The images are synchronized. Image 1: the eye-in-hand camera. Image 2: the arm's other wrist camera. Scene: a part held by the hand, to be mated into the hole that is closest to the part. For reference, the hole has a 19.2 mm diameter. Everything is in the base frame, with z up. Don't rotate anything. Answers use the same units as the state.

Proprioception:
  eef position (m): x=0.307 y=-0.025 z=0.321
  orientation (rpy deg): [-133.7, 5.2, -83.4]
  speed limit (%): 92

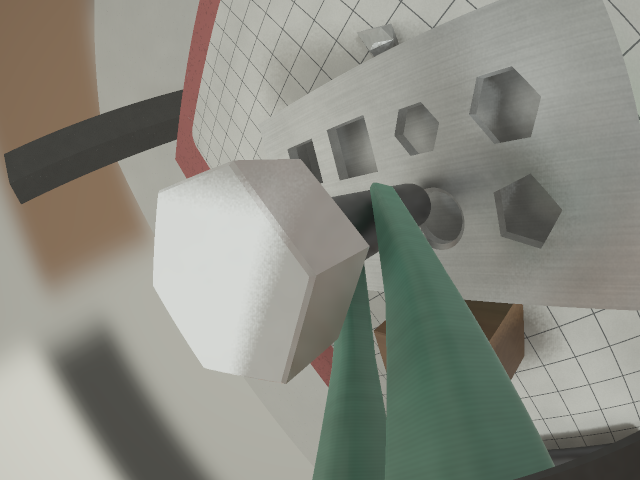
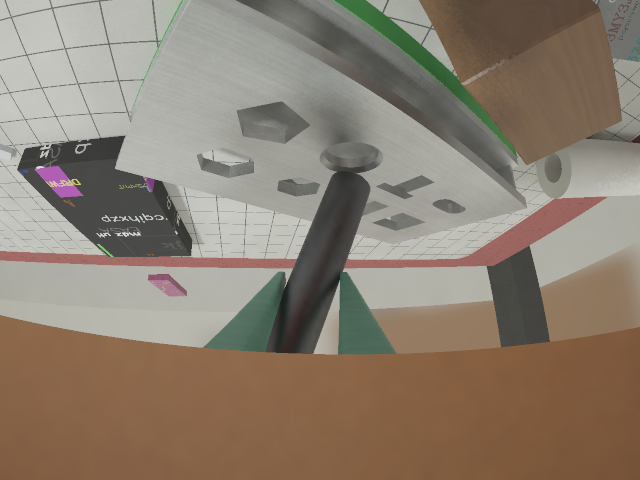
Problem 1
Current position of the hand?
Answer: x=0.307 y=-0.025 z=0.321
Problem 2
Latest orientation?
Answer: [-133.7, 5.2, -83.4]
